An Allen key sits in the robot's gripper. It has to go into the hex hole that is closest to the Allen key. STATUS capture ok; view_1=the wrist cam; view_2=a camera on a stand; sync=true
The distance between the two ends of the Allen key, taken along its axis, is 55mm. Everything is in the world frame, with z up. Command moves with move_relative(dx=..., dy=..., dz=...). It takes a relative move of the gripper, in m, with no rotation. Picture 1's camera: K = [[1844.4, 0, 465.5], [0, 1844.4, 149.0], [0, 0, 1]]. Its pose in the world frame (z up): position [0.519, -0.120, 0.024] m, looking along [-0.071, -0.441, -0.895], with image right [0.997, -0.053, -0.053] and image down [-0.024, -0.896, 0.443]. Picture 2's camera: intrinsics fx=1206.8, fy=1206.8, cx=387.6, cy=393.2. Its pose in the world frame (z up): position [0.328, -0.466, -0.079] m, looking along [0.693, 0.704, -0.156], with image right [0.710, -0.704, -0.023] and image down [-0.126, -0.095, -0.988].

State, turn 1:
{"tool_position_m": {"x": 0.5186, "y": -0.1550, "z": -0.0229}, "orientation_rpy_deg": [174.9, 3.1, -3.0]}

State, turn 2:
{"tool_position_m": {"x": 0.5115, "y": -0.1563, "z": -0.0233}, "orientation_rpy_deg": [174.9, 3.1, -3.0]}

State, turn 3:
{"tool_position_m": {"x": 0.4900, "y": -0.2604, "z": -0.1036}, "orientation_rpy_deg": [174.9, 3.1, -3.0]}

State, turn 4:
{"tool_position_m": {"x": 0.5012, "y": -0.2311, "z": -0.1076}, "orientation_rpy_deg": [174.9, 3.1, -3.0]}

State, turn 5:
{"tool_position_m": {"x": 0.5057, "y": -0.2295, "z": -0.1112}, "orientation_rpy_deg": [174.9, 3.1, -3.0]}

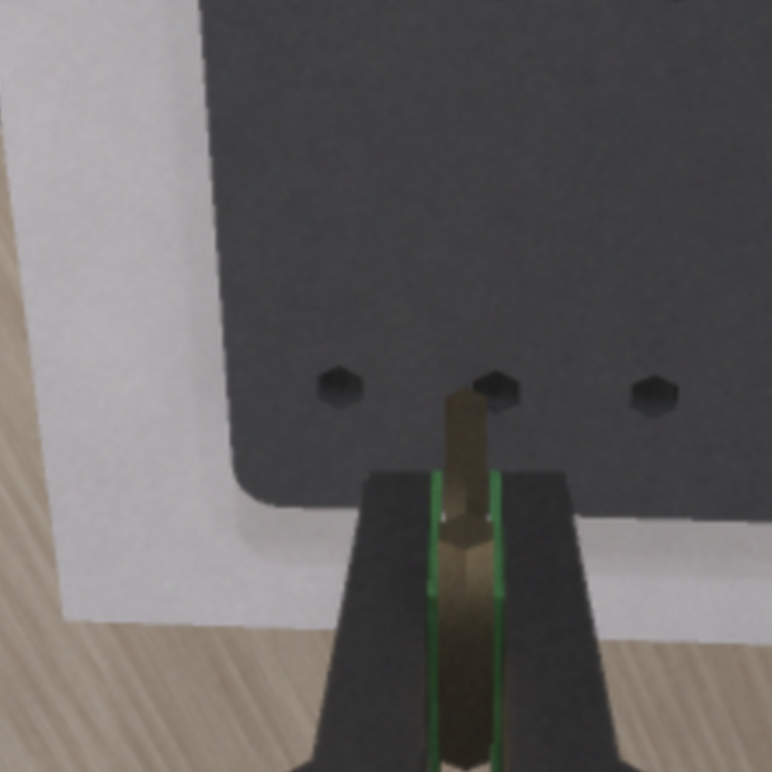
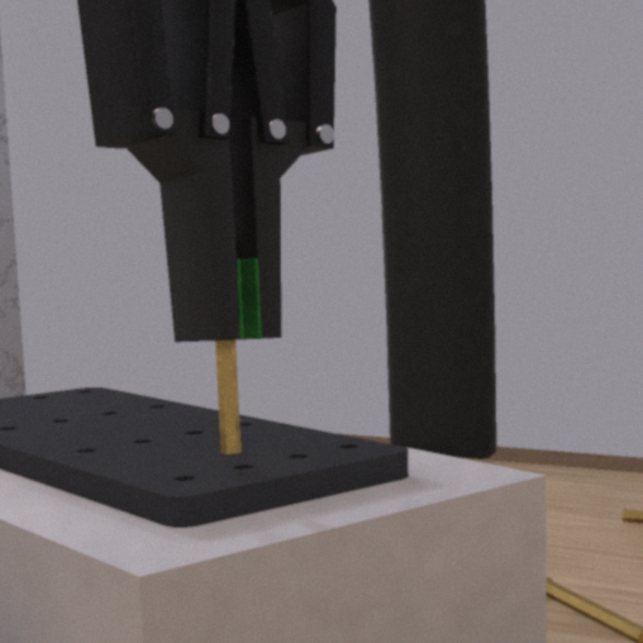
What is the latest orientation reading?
[174.9, 3.1, -3.0]
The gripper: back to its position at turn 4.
move_relative(dx=-0.0045, dy=-0.0016, dz=0.0036)
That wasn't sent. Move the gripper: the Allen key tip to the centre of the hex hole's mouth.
move_relative(dx=0.0031, dy=-0.0008, dz=-0.0036)
